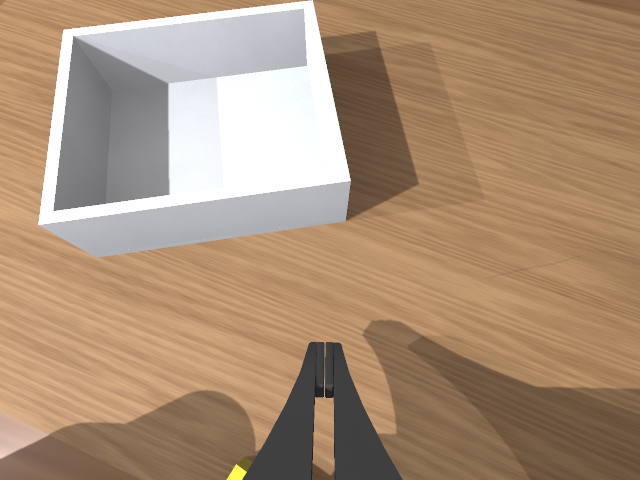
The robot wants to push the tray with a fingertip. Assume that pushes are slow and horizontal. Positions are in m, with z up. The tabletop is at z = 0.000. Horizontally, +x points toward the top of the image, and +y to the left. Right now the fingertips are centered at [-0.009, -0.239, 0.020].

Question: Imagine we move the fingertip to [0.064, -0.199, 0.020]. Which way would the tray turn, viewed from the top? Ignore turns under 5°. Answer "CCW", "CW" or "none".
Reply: none

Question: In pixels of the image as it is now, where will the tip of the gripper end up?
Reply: [213, 140]

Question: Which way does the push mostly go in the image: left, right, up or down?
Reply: up

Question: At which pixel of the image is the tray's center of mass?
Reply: [209, 133]

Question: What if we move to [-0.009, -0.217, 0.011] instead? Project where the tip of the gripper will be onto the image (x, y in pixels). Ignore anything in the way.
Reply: [256, 350]

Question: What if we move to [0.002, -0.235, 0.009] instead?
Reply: [313, 317]
